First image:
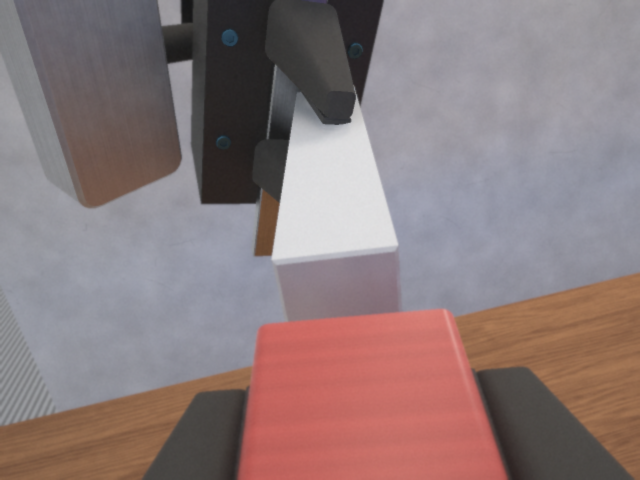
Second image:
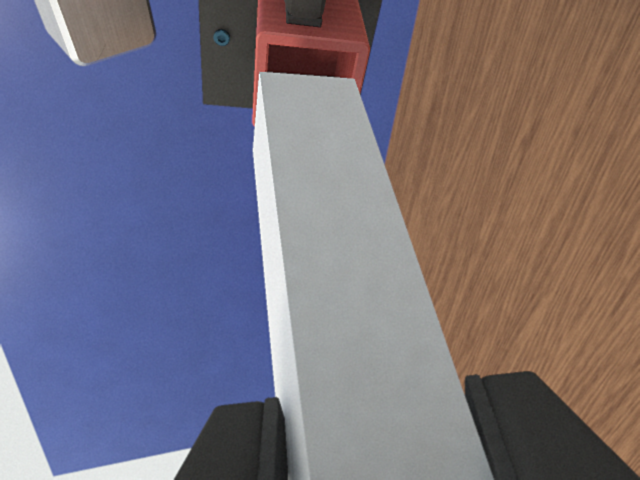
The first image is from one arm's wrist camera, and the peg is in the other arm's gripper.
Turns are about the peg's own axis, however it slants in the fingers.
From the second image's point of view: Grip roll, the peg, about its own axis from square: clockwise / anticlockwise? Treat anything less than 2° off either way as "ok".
Clockwise
